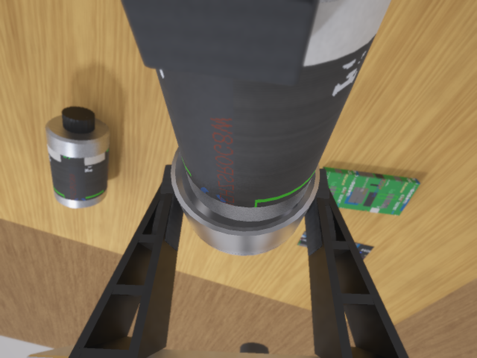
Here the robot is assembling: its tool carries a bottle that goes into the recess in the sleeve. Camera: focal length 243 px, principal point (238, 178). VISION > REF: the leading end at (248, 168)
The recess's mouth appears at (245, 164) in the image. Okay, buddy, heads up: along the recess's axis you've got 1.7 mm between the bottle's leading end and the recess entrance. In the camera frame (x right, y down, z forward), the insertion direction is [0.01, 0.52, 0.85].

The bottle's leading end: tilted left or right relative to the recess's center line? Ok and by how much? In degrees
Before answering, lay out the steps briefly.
Leading end at (248, 168)
30 mm back along its center line: (252, 101)
If it were straight, that would be at (251, 105)
The difference has a component of 0.8 px right
At about 3.75 px/mm, that's 0.8 / 3.75 = 0.2 mm
Its rear end leans asin(0.2 / 30) = 0° that way
Final answer: 0°
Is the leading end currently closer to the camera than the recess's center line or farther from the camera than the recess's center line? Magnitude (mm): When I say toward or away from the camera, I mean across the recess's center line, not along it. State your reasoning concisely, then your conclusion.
Leading end at (248, 168), recess at (245, 164)
Gap along the axis ≈ 1.7 mm
Pushed straight in, it lands at (248, 171)
Its miss has a component of 6.7 px closer to the camera
Scale that way ≈ 2.18 px/mm
Offset = 6.7 / 2.18 = 3.1 mm
Final answer: 3.1 mm closer
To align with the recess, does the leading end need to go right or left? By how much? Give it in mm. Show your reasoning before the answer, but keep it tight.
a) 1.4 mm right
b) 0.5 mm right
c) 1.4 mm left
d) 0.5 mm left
Leading end at (248, 168), recess at (245, 164)
Gap along the axis ≈ 1.7 mm
Pushed straight in, it lands at (248, 171)
Its miss has a component of 3.7 px right
Scale that way ≈ 2.63 px/mm
Offset = 3.7 / 2.63 = 1.4 mm
Final answer: c
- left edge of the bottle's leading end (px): (194, 166)
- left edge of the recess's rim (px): (181, 161)
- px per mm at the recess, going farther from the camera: 2.1
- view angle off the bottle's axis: 37°
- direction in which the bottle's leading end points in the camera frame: [0.00, 0.56, 0.83]
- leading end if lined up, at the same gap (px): (245, 161)
